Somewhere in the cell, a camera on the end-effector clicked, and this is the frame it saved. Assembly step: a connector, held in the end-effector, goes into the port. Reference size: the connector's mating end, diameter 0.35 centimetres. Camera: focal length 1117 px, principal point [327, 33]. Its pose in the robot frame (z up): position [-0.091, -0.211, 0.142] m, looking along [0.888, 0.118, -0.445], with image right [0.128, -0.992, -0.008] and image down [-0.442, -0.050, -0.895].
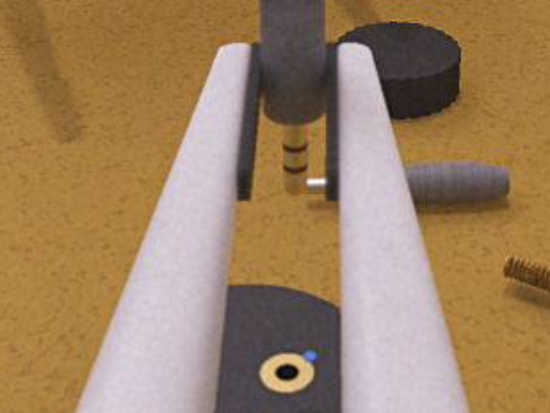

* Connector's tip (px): [295, 190]
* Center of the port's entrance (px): [287, 372]
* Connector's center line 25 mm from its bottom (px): [293, 38]
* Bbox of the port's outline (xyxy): [274, 363, 299, 381]
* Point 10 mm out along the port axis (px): [285, 323]
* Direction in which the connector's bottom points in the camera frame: [0.00, 0.88, 0.47]
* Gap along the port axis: 35.3 mm
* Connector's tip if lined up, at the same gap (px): [281, 187]
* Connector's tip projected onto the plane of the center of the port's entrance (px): [300, 376]
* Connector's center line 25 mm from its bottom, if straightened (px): [292, 35]
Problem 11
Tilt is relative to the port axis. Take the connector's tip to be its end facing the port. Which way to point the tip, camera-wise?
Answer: Toward the camera.
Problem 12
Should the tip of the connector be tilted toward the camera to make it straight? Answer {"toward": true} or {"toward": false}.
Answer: {"toward": true}
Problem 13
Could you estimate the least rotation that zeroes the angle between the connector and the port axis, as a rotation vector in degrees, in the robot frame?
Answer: [-1, 2, 0]
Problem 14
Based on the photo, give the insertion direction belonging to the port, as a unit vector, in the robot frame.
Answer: [0.00, 0.00, -1.00]
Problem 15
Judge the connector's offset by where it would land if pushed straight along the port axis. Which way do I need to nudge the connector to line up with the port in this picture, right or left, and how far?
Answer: Left, 2.1 mm
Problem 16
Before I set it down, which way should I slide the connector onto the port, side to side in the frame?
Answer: Left
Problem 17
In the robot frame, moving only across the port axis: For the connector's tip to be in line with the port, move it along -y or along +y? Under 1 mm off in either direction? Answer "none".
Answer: +y
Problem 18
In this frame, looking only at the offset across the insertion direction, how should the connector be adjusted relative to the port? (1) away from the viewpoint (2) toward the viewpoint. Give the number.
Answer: 1
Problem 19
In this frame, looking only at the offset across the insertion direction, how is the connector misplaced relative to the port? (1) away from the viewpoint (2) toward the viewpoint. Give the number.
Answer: 2
